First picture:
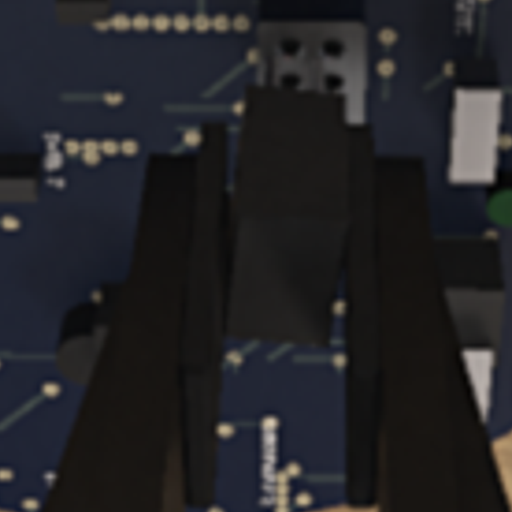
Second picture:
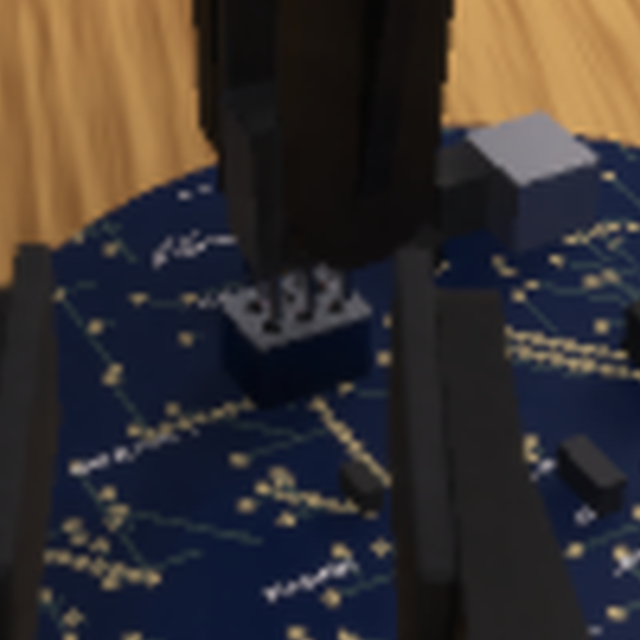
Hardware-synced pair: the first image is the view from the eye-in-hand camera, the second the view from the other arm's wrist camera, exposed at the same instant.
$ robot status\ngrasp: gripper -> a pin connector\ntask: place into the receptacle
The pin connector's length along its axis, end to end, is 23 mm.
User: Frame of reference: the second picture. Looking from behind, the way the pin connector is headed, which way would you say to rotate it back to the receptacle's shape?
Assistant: Counterclockwise.
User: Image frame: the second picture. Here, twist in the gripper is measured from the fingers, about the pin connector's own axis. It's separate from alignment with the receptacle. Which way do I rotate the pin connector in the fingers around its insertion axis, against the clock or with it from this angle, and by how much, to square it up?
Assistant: Against the clock, 6°
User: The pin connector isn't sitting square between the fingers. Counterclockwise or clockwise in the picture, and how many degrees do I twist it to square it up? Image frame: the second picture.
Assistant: Counterclockwise, 6°
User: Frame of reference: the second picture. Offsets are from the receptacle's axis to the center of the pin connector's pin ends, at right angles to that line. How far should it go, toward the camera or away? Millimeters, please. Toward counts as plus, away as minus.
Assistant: -1.6 mm
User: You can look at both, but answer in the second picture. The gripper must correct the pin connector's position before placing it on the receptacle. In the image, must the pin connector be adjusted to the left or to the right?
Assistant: To the left
